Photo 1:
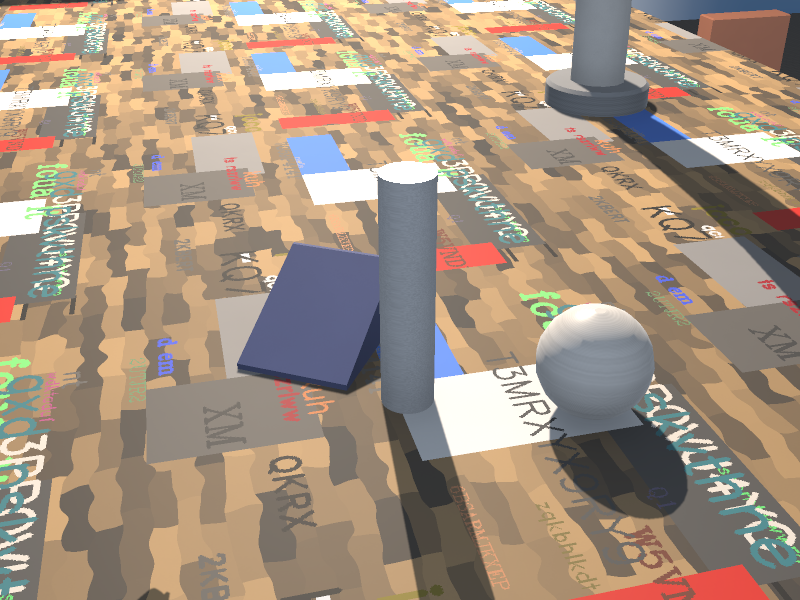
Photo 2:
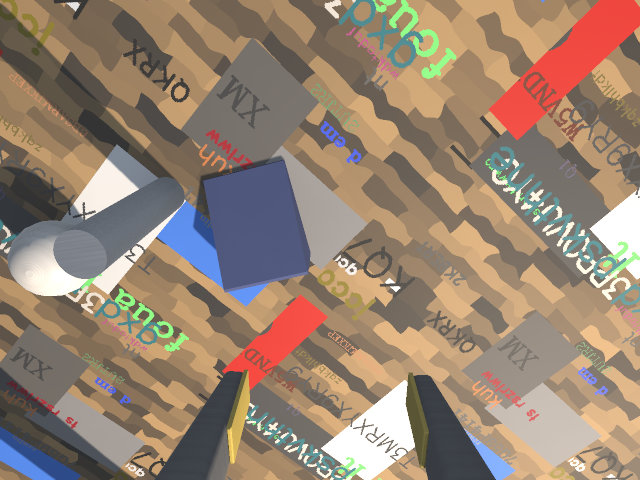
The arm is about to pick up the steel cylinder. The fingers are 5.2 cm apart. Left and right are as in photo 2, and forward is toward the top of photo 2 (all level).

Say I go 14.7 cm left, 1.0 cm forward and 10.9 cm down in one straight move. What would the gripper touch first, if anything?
The steel cylinder
